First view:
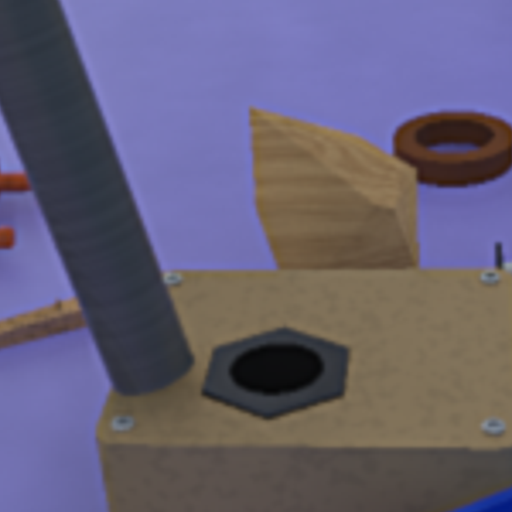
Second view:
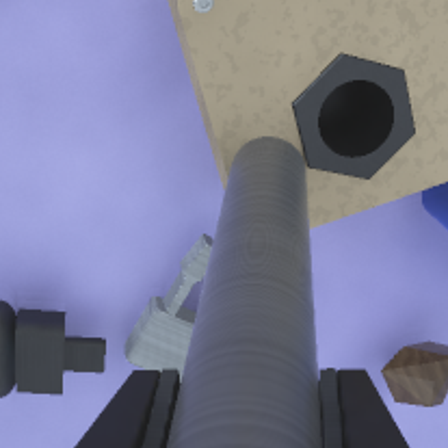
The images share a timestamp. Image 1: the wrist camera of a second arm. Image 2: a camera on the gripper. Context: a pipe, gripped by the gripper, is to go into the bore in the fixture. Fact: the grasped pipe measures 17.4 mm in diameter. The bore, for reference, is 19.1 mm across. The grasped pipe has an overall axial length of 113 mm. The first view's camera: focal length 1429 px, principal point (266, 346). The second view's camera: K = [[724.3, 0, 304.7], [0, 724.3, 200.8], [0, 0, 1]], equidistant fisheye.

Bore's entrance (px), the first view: (276, 368)
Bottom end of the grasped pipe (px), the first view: (153, 372)
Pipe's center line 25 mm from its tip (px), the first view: (109, 261)
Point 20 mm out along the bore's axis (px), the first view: (269, 281)
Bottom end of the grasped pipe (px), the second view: (268, 172)
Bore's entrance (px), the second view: (356, 119)
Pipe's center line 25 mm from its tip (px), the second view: (264, 213)
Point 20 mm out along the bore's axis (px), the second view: (388, 144)
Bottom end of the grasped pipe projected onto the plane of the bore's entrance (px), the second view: (266, 169)
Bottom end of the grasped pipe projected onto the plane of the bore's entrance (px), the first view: (154, 381)

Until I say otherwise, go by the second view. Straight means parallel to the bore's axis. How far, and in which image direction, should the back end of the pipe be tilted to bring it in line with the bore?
14° to the right

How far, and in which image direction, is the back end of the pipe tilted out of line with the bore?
14° to the left

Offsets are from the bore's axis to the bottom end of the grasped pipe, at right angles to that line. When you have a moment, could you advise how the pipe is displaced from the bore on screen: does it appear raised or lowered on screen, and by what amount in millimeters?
Lowered, 10 mm

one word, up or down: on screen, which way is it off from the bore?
down

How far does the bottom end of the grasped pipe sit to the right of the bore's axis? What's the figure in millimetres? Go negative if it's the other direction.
-22

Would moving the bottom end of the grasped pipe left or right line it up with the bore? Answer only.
Right

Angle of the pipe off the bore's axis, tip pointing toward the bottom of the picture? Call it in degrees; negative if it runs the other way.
1

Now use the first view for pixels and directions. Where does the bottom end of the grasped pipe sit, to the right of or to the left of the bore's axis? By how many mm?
24 mm left

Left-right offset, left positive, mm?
24 mm

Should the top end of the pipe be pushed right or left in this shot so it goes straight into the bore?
Right.

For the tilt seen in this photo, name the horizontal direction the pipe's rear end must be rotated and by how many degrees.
Right, 12°
